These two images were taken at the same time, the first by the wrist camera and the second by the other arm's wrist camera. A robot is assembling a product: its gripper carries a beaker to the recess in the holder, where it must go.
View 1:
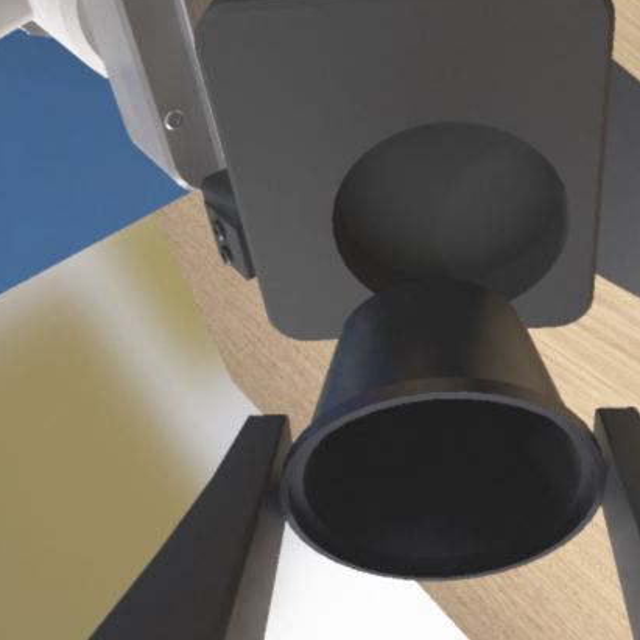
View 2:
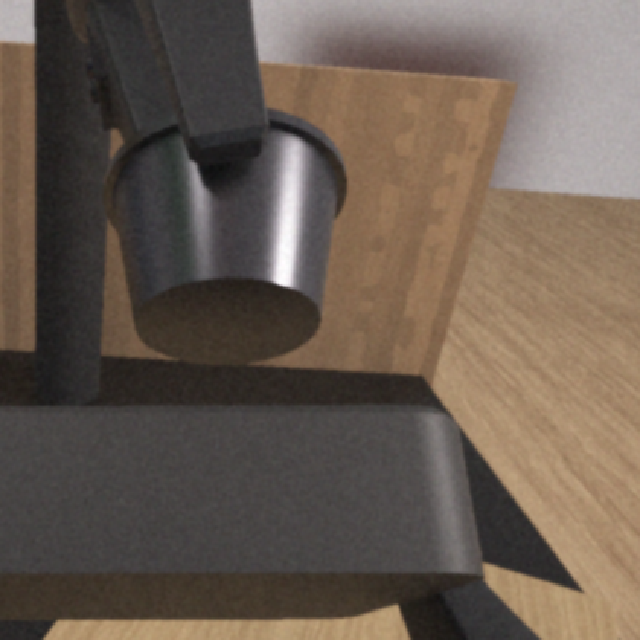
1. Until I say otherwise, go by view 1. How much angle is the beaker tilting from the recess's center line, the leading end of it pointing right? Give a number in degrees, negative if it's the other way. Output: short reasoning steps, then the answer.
Leading end at [432, 349]
20 mm back along its center line: [441, 469]
If it were straight, that would be at [434, 467]
The difference has a component of 6.5 px right
At about 8.18 px/mm, that's 6.5 / 8.18 = 0.8 mm
Its rear end leans asin(0.8 / 20) = 2° that way, so its leading end points left
Final answer: -2
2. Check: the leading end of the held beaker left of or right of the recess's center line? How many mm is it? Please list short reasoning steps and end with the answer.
Leading end at [432, 349], recess at [450, 227]
Gap along the axis ≈ 22.8 mm
Pushed straight in, it lands at [431, 251]
Its miss has a component of 20.3 px left
Scale that way ≈ 6.06 px/mm
Offset = 20.3 / 6.06 = 3.3 mm
Final answer: 3.3 mm left
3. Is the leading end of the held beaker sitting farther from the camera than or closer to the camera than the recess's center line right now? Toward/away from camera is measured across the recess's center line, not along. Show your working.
View 1: leading end at [432, 349], recess at [450, 227]
View 2: leading end at [226, 326], recess at [197, 485]
Let g be the gap along the axis, d the offset away from view 1's camera, and s the offset to the right in view 1
s ≈ -3.3 mm
In view 1 it looks 17.3 mm out along the axis: 0.59 g + 0.81 d + 0.02 s = 17.3
In view 2 it looks 22.9 mm out along the axis: 0.97 g - 0.01 d - 0.23 s = 22.9
Solving: g = 22.9 mm, d = 4.8 mm
Final answer: farther
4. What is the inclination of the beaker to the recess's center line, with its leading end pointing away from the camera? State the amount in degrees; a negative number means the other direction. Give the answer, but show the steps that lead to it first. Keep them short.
Leading end at [432, 349]
20 mm back along its center line: [441, 469]
If it were straight, that would be at [434, 467]
The difference has a component of 2.4 px farther from the camera
At about 5.05 px/mm, that's 2.4 / 5.05 = 0.5 mm
Its rear end leans asin(0.5 / 20) = 1° that way, so its leading end points closer to the camera
Final answer: -1
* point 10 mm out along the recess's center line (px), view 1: [452, 266]
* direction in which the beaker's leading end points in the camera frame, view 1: [-0.04, -0.62, 0.78]
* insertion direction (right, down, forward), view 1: [0.00, -0.60, 0.80]
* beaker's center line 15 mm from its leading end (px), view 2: [224, 240]
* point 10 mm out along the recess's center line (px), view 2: [195, 417]
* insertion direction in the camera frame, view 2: [0.00, 0.92, -0.39]
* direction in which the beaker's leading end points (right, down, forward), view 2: [-0.02, 0.90, -0.43]
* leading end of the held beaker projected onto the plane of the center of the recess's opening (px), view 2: [234, 479]
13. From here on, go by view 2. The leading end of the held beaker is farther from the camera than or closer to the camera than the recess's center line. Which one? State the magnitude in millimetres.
3.0 mm closer
